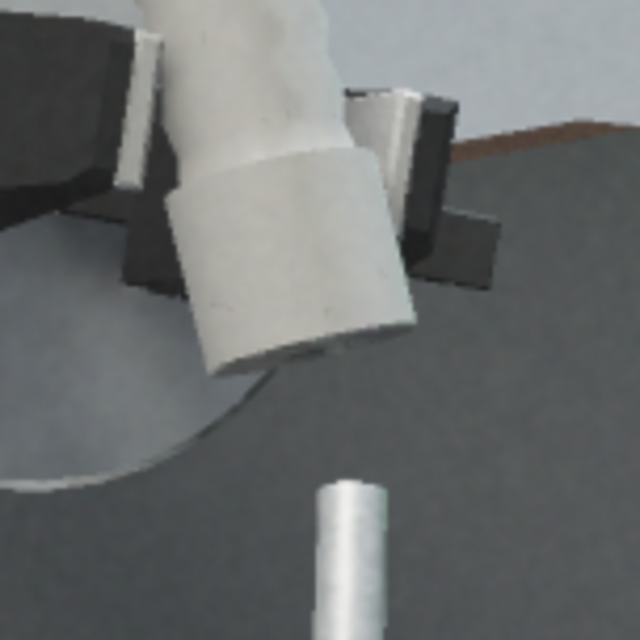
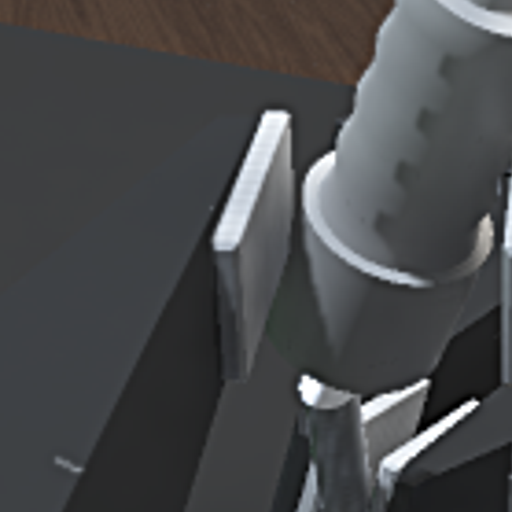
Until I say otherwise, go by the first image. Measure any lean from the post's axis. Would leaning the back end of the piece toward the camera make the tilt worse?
Yes
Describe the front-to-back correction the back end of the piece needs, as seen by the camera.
Leaning away from the camera
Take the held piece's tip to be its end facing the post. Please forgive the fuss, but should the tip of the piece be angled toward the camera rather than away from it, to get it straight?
Yes
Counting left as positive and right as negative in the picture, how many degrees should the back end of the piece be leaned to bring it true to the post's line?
-15°
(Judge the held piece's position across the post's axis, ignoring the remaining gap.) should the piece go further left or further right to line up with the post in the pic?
further right
